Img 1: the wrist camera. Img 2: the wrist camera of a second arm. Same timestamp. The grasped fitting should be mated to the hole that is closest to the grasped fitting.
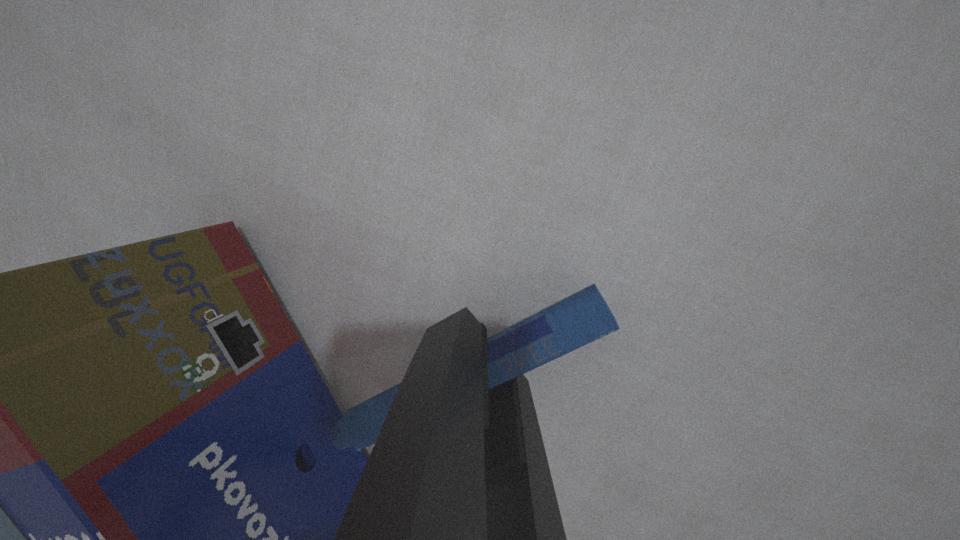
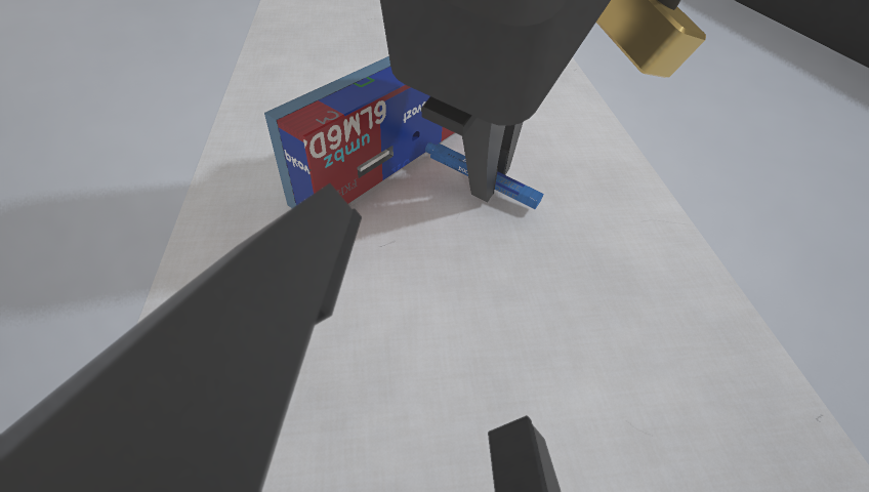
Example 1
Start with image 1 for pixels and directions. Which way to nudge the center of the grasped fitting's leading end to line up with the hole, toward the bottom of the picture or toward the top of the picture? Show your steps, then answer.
Tip at (339, 436), hole at (306, 457)
Gap along the axis ≈ 9.2 mm
Pushed straight in, it lands at (314, 442)
Its miss has a component of 12.7 px toward the top of the picture
Scale that way ≈ 3.94 px/mm
Offset = 12.7 / 3.94 = 3.2 mm
Answer: Down
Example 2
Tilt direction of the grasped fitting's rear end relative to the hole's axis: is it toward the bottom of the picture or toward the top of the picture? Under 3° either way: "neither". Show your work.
Tip at (339, 436)
50 mm back along its center line: (496, 359)
If it were straight, that would be at (507, 396)
The difference has a component of 38.4 px toward the top of the picture
At about 4.53 px/mm, that's 38.4 / 4.53 = 8.5 mm
Its rear end leans asin(8.5 / 50) = 10° that way, so its tip points toward the bottom of the picture
Answer: Up
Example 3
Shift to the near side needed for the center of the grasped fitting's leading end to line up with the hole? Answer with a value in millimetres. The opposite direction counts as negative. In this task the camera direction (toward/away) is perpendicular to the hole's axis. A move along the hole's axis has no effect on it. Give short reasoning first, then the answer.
Image 1: tip at (339, 436), hole at (306, 457)
Image 2: tip at (427, 147), hole at (415, 136)
Let g be the gap along the axis, d the offset away from image 1's camera, and s the offset downward in image 1
s ≈ -3.2 mm
In image 1 it looks 8.3 mm out along the axis: 0.66 g + 0.75 d + 0.01 s = 8.3
In image 2 it looks 2.4 mm across the axis (down is positive): 0.99 d + 0.15 s = 2.4
Solving: g = 9.3 mm, d = 2.9 mm
Answer: 2.9
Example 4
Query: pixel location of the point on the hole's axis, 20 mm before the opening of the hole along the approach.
(364, 444)
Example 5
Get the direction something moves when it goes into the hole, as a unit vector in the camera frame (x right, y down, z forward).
[-0.88, 0.33, 0.35]
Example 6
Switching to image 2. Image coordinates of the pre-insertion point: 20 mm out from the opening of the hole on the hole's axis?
(440, 149)
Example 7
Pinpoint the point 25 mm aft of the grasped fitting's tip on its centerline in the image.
(462, 163)
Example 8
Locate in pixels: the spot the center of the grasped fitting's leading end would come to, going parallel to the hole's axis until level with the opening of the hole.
(417, 141)
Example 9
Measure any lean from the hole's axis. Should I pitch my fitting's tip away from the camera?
Yes.
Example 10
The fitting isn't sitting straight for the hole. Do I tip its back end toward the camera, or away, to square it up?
Toward
